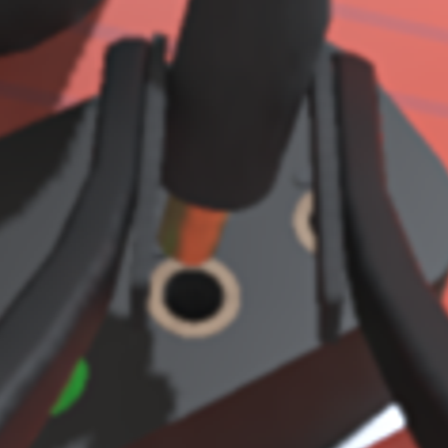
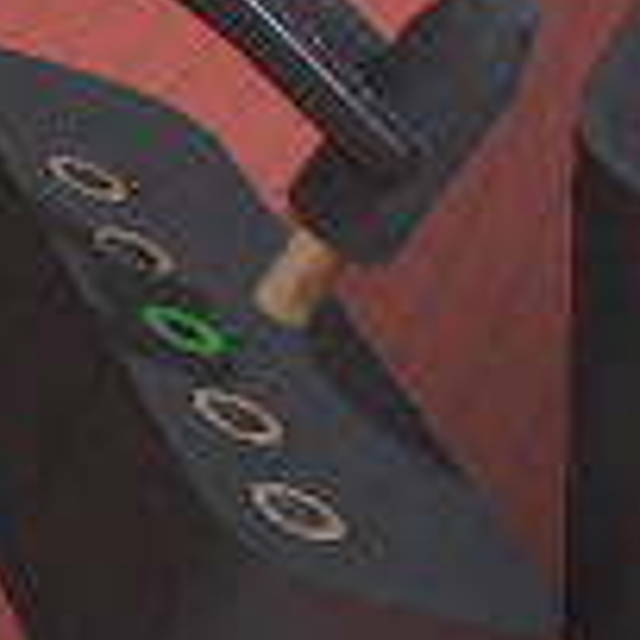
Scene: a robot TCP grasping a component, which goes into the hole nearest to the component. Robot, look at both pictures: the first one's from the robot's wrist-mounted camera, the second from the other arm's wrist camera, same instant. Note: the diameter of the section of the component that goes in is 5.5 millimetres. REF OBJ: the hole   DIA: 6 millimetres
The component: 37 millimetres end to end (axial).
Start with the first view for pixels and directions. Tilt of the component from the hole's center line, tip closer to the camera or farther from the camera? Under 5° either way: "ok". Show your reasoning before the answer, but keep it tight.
If it were straight, the component would be seen about 32° from end-on
It's seen about 42° from end-on
Its back end leans 42 - 32 = 10° farther from the camera, so its tip points closer to the camera
Answer: Closer
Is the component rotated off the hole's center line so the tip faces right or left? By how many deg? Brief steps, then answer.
Tip at (185, 247)
20 mm back along its center line: (235, 86)
If it were straight, that would be at (198, 114)
The difference has a component of 34.1 px right
At about 12.51 px/mm, that's 34.1 / 12.51 = 2.7 mm
Its back end leans asin(2.7 / 20) = 8° that way, so its tip points left
Answer: 8° left
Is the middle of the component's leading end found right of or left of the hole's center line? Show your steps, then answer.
Tip at (185, 247), hole at (193, 295)
Gap along the axis ≈ 10.0 mm
Pushed straight in, it lands at (179, 304)
Its miss has a component of 12.3 px left
Scale that way ≈ 10.88 px/mm
Offset = 12.3 / 10.88 = 1.1 mm
Answer: Left
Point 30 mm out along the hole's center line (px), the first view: (213, 103)
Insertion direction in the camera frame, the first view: [-0.03, 0.63, 0.78]
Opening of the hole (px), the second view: (237, 416)
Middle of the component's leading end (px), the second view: (275, 312)
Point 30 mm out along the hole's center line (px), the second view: (379, 124)
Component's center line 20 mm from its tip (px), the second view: (397, 145)
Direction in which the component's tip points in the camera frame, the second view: [-0.50, 0.73, 0.47]
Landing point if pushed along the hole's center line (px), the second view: (229, 407)
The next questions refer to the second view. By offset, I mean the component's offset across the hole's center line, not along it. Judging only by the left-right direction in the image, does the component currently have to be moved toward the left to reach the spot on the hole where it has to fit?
No
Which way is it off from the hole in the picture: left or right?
Left
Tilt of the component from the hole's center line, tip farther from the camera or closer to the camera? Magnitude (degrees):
9° farther
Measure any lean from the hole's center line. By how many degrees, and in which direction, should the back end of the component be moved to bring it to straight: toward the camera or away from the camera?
9°, away from the camera
